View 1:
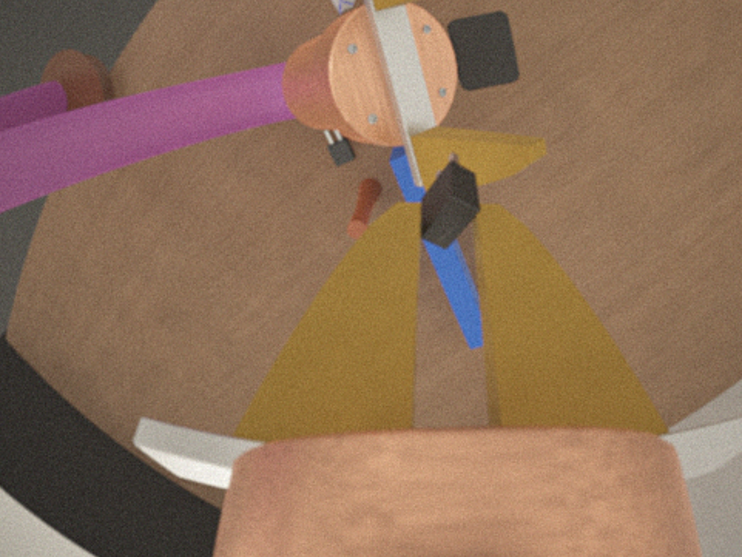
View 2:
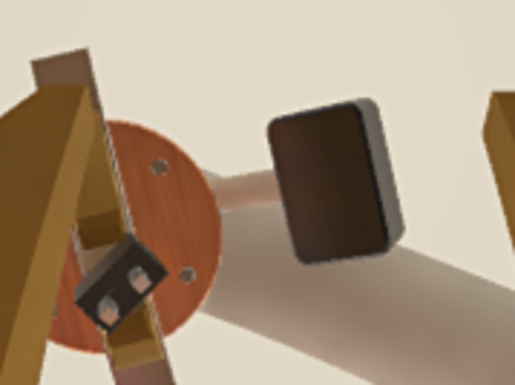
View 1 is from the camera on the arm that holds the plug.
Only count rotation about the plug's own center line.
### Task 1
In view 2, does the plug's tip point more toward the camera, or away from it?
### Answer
toward

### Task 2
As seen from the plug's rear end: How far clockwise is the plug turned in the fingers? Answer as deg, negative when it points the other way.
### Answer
31
